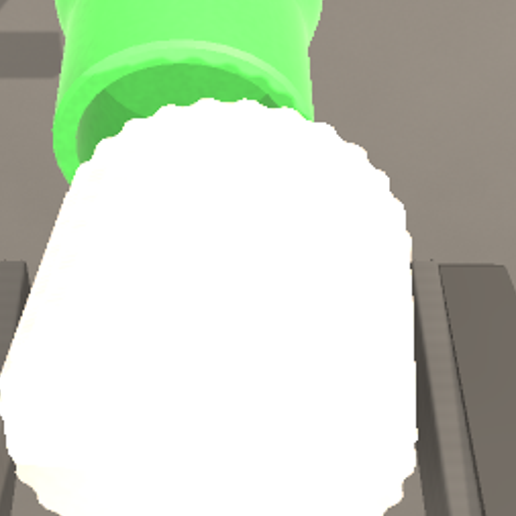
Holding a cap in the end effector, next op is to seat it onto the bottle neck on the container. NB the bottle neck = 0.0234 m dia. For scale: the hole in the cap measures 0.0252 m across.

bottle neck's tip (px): (183, 148)
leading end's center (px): (233, 248)
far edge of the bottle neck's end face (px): (184, 236)
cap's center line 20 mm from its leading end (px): (205, 427)
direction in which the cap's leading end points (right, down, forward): [0.11, -0.58, 0.81]
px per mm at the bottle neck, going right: 11.3
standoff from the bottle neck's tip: 12 mm
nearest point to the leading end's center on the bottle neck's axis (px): (181, 244)
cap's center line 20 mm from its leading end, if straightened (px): (236, 455)
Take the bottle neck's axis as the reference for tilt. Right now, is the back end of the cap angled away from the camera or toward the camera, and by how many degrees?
Toward the camera, 8.6 degrees
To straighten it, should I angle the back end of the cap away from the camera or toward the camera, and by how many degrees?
Away from the camera, 8.6 degrees
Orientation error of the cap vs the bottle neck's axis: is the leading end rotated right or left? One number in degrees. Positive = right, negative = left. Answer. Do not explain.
6.4
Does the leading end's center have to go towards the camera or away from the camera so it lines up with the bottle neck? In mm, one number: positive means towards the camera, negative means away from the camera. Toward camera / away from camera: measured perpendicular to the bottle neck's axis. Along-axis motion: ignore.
1
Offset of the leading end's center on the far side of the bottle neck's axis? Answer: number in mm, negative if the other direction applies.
1
